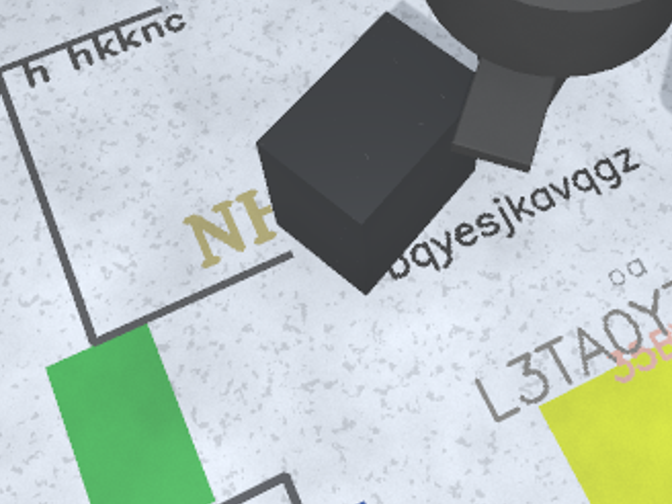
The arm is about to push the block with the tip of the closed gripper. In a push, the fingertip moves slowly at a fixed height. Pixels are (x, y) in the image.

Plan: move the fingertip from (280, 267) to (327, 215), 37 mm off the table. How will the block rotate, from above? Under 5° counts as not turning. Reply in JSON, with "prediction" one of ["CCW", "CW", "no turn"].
{"prediction": "no turn"}
